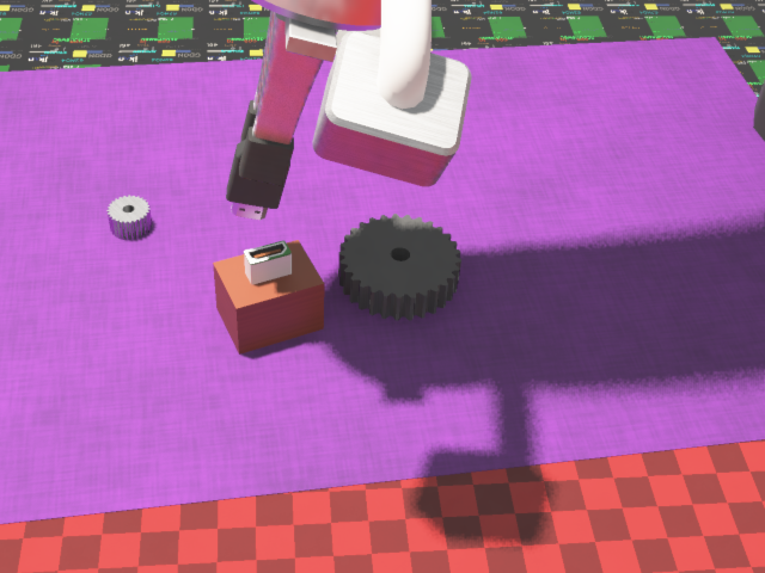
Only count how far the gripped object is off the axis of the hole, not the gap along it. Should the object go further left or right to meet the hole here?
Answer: right

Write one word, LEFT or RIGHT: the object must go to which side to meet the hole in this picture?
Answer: RIGHT

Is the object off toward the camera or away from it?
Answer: away

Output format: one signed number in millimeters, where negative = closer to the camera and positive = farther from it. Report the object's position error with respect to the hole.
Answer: 9.6

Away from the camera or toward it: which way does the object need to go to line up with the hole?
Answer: toward

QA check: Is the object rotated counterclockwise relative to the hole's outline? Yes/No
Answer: No

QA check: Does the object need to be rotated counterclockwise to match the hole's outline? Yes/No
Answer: Yes

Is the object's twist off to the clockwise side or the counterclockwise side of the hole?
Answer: clockwise

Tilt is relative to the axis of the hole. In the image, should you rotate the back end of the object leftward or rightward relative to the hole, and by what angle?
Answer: Leftward, 13°

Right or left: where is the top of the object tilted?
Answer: right
